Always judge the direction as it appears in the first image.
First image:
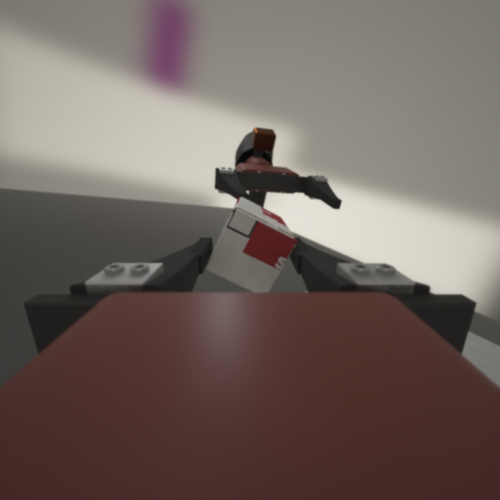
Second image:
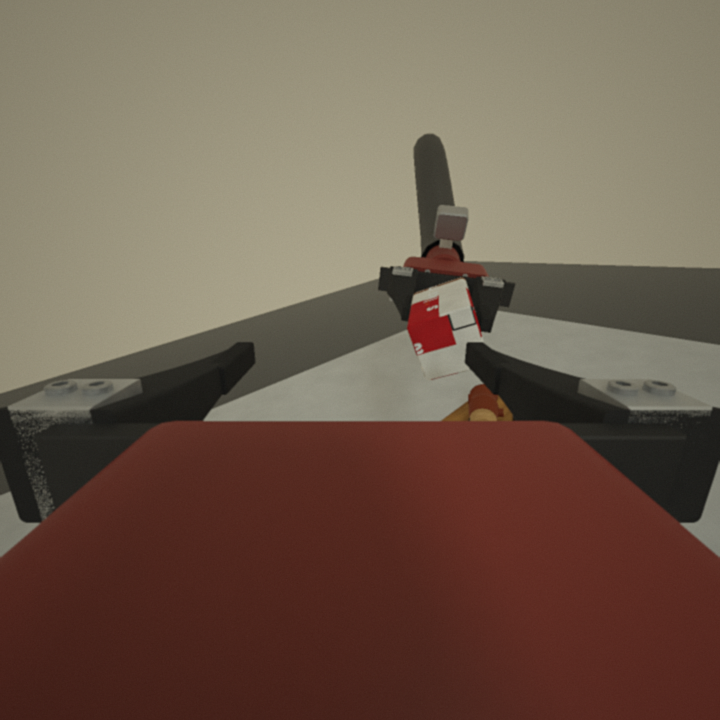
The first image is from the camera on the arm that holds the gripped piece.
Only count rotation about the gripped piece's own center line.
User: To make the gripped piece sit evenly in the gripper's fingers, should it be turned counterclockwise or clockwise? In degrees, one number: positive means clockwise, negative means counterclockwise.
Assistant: -27
